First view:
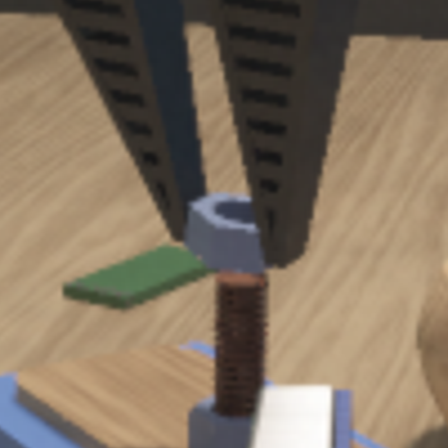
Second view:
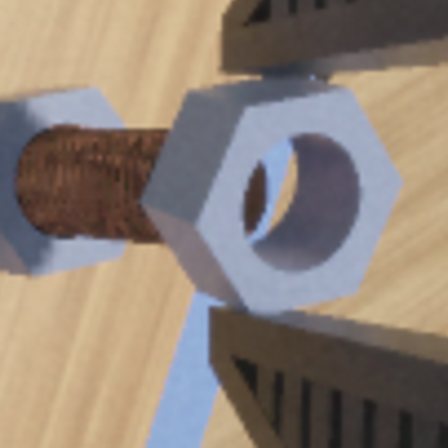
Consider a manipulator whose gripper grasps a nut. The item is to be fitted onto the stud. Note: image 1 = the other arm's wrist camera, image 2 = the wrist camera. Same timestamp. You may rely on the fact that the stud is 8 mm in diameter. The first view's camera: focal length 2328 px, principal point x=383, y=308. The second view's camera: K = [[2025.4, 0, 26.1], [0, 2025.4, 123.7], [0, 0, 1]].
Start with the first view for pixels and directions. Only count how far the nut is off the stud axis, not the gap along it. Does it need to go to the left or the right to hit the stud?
right
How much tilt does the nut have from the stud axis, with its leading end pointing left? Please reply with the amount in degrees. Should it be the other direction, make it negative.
+7
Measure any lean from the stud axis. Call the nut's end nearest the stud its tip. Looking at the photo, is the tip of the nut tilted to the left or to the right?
To the left.
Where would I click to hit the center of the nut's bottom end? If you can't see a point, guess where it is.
x=234, y=255
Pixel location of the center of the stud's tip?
x=241, y=275
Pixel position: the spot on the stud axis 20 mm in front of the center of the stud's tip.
x=243, y=140
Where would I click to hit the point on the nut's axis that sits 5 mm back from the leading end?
x=239, y=223
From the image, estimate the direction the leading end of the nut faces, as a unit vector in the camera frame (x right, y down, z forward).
[-0.16, 0.90, 0.40]
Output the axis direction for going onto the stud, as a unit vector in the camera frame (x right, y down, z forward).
[-0.03, 0.95, 0.30]
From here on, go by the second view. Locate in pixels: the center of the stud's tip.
x=221, y=191
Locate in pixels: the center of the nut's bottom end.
x=239, y=180
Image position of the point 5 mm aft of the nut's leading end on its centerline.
x=285, y=196
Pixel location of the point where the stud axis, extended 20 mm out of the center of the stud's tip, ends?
x=421, y=203
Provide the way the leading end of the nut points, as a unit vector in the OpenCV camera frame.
[-0.45, -0.18, 0.87]
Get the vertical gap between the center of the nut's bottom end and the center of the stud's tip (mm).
3.1
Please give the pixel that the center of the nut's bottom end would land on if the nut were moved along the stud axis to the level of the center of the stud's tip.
x=213, y=178
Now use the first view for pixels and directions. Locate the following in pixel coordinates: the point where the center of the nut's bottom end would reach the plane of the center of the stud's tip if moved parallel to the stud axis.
x=234, y=275
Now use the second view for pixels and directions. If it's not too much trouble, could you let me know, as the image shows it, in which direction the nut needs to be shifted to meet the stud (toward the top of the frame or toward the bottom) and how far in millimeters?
Toward the bottom of the frame, 0.7 mm
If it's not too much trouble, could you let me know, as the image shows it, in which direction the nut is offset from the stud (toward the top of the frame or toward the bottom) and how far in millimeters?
Toward the top of the frame, 0.7 mm
